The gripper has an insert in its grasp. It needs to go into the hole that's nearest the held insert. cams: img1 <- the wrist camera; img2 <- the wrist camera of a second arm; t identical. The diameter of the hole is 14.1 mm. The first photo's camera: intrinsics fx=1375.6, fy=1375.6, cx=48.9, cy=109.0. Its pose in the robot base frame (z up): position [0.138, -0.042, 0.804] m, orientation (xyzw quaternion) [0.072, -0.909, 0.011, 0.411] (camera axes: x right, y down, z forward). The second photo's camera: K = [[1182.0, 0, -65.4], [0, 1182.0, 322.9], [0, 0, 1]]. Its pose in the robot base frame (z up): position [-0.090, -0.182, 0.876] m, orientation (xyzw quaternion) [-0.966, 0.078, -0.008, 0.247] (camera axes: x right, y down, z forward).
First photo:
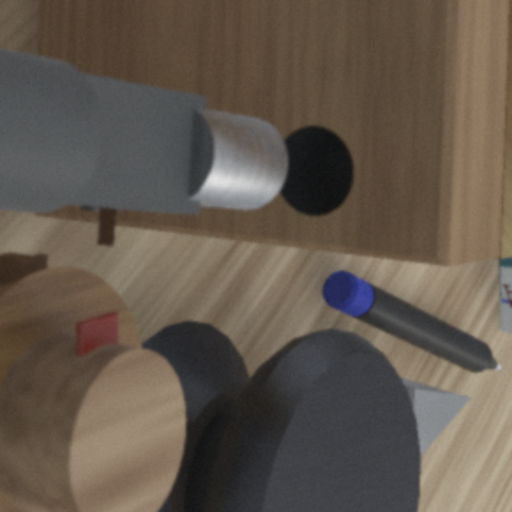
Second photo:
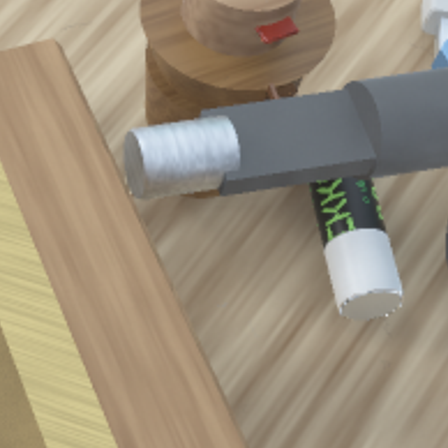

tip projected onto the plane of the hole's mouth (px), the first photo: (293, 161)
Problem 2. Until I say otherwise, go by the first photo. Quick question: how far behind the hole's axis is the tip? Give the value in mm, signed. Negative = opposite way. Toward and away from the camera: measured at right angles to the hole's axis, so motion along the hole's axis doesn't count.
3.4
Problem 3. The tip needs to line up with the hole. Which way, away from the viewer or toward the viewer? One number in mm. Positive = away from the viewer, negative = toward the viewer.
-3.4
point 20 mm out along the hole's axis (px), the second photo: (172, 138)
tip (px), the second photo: (133, 165)
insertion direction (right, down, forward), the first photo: [0.66, 0.00, 0.75]
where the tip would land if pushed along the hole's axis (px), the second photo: (74, 181)
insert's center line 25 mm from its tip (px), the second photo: (258, 146)
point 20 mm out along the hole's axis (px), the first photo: (241, 175)
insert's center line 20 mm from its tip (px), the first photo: (167, 152)
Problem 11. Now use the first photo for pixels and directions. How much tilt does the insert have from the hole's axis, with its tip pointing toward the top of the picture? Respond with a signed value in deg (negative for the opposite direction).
-6.2
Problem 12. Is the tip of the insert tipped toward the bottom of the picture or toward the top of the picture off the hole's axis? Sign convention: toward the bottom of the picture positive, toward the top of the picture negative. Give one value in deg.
6.2
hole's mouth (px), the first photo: (313, 170)
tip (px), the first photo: (250, 163)
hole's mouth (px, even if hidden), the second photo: (73, 164)
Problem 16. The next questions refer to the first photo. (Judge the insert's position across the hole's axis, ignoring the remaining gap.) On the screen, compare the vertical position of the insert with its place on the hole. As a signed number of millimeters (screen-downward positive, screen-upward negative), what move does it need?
+1.6 mm
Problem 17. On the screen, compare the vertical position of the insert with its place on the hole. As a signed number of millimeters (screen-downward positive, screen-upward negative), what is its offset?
-1.6 mm
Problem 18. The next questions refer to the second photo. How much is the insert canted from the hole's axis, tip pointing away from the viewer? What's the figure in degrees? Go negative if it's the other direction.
1.7
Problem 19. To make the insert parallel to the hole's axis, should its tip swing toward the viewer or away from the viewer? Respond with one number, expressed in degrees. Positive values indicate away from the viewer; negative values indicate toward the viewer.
-1.7
